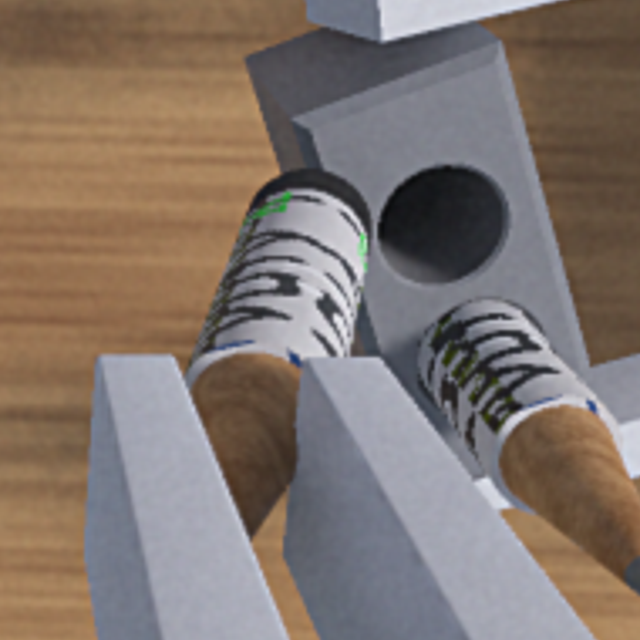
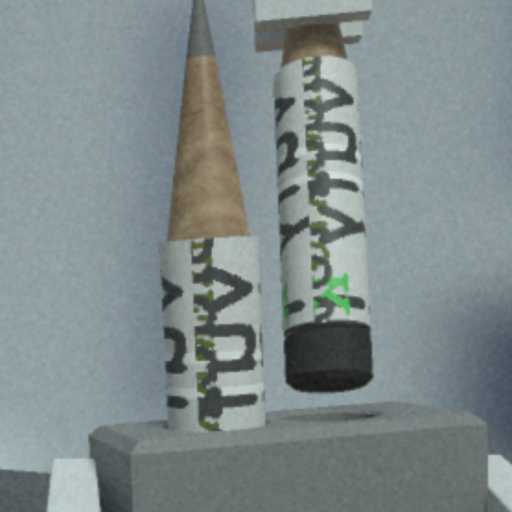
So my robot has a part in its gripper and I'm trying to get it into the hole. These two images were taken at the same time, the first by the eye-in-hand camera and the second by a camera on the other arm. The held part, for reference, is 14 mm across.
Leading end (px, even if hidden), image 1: [308, 225]
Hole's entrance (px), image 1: [441, 227]
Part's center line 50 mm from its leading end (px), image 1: [260, 394]
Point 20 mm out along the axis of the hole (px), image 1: [495, 289]
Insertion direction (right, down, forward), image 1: [0.00, -0.38, 0.93]
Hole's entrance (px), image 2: [328, 415]
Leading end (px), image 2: [329, 385]
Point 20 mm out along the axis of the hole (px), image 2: [324, 279]
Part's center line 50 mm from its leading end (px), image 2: [315, 101]
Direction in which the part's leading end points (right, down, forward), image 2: [0.00, 0.98, -0.19]
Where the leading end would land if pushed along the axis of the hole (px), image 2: [329, 403]
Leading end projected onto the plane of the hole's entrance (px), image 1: [303, 217]

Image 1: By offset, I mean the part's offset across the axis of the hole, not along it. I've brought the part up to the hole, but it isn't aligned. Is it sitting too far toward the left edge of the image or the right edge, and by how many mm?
The left edge, 16.0 mm

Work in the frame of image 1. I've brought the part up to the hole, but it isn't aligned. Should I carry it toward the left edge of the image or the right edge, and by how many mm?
The right edge, 16.0 mm

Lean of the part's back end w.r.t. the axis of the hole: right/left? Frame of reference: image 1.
Left

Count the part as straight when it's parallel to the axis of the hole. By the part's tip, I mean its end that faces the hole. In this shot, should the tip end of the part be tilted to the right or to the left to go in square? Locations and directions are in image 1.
It should be tilted to the left.

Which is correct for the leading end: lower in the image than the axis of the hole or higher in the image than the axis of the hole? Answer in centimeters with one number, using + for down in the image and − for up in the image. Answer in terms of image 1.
-0.13

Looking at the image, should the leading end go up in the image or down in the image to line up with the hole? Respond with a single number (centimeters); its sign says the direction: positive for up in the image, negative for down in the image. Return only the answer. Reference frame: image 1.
-0.13

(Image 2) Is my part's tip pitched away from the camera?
No.

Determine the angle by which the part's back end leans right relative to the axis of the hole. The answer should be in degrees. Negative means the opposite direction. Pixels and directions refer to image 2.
-1

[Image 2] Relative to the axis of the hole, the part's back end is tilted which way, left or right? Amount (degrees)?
Left, 1 degree
